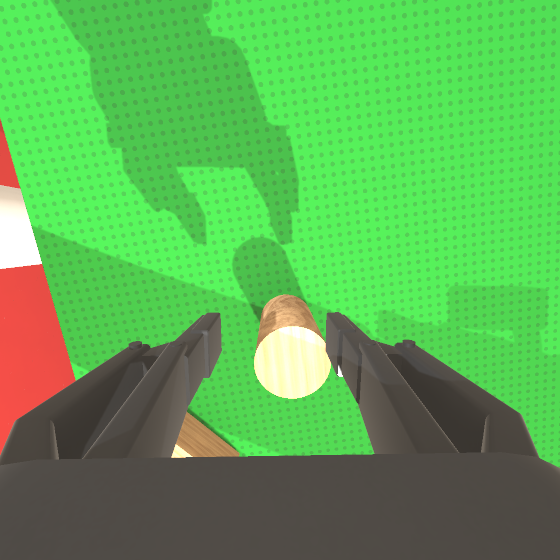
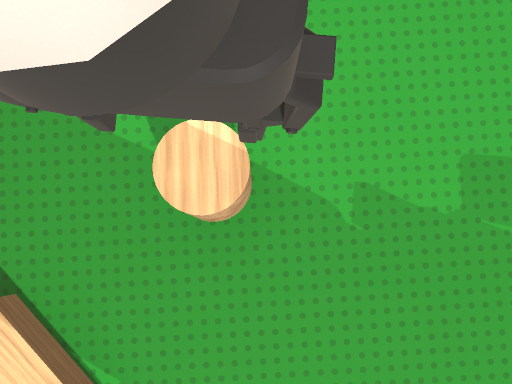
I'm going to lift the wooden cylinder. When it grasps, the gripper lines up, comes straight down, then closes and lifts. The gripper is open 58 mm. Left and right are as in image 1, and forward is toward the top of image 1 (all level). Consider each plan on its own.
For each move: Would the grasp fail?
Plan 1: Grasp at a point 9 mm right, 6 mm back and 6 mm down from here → Yes.
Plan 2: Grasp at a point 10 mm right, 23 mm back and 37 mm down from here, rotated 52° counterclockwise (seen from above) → No.
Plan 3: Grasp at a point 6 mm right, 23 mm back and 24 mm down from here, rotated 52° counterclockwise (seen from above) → No.
